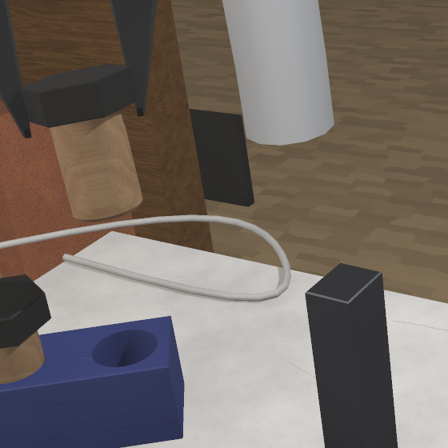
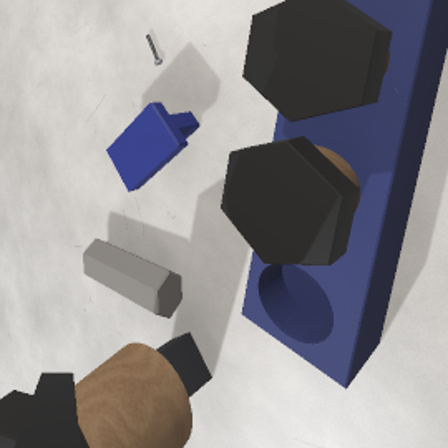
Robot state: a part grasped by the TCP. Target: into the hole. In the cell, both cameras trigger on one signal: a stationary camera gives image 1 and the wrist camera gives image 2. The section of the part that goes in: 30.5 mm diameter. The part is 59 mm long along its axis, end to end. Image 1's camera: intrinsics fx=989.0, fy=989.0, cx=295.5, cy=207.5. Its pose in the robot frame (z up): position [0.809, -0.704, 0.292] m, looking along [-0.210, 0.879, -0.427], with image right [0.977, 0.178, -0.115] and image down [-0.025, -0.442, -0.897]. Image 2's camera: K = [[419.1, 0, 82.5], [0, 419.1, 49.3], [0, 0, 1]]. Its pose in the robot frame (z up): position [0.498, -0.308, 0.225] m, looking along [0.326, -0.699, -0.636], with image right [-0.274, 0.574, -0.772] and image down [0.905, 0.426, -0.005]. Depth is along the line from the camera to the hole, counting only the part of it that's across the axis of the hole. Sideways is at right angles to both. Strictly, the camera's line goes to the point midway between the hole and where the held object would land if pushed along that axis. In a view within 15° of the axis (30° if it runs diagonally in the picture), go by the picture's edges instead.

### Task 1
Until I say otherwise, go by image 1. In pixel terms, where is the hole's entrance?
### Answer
(124, 347)

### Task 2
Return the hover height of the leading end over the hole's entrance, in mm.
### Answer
76.1 mm

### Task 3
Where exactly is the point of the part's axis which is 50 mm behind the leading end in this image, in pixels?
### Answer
(80, 99)

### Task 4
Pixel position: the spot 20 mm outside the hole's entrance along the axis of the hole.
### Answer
(116, 311)

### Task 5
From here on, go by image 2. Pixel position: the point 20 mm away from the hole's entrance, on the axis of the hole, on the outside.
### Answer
(270, 321)

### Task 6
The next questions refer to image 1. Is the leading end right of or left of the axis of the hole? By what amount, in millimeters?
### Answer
right, 6.4 mm

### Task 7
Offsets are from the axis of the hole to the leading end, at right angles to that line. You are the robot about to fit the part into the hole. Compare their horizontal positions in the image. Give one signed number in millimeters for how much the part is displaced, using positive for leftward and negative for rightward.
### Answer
-6.4 mm

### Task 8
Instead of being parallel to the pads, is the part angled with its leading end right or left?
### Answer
right

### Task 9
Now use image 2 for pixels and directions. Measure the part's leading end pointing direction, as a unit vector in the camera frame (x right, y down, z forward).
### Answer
[0.68, 0.04, 0.73]

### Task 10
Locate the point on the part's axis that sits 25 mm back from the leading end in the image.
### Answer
(106, 438)

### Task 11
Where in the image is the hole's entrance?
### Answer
(293, 302)

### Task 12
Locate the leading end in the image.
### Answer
(154, 391)

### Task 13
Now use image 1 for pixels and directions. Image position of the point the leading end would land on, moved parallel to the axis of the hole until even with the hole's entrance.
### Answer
(141, 357)

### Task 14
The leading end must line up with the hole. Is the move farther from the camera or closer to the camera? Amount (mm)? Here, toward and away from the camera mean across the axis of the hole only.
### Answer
farther, 11.8 mm

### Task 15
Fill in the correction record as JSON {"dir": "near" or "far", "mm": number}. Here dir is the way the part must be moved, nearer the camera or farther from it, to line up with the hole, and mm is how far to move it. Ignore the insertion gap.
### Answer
{"dir": "far", "mm": 11.8}

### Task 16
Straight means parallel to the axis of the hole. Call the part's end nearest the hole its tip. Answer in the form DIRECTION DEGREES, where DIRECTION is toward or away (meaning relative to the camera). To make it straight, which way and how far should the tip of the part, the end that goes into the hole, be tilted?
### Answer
away 7.3

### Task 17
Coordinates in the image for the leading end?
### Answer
(109, 210)

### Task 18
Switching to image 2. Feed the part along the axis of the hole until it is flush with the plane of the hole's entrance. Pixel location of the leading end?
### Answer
(266, 304)
